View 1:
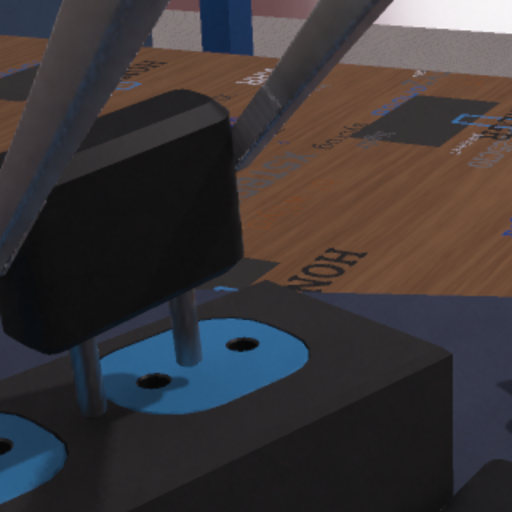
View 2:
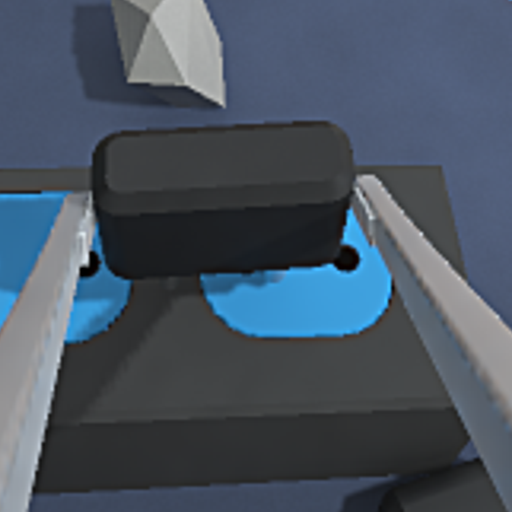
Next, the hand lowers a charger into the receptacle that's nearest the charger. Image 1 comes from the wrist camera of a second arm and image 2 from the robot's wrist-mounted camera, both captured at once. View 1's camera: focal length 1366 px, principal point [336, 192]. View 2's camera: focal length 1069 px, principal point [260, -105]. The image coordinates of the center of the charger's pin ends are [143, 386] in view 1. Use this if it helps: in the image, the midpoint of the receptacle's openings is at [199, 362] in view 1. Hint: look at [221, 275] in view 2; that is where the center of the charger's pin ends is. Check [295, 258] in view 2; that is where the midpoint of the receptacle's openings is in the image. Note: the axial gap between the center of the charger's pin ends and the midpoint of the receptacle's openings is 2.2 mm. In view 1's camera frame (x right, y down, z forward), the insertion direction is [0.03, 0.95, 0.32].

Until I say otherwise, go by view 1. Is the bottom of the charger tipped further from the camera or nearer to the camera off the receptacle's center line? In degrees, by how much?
Further, 5°

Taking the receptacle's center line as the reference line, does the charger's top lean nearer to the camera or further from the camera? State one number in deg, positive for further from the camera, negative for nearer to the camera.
-5

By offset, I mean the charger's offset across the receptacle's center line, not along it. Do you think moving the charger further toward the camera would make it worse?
Yes

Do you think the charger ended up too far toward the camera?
Yes

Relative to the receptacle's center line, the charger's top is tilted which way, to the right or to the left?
Left

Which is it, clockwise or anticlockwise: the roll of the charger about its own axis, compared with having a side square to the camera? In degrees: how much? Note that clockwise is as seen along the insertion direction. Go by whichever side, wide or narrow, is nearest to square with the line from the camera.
Anticlockwise, 33°

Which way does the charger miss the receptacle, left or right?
left
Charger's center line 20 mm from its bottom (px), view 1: [126, 275]
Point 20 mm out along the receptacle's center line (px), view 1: [192, 250]
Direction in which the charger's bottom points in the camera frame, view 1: [0.07, 0.91, 0.41]
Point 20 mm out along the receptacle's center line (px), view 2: [313, 205]
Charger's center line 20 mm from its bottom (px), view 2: [222, 227]
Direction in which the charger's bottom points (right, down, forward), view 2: [-0.03, 0.67, 0.74]
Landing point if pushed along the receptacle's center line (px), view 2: [220, 281]
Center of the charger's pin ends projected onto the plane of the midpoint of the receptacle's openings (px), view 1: [144, 399]
